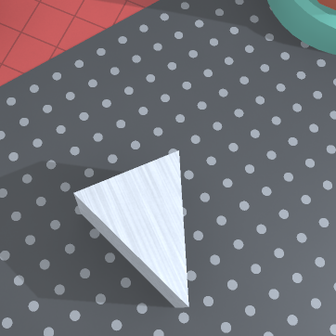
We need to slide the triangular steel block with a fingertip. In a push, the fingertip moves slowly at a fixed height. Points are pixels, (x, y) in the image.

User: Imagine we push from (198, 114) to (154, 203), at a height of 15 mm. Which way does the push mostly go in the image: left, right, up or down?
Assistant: down

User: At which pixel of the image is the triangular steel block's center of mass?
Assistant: (143, 223)

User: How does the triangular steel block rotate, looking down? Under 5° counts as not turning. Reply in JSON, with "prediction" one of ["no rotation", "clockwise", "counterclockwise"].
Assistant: {"prediction": "no rotation"}
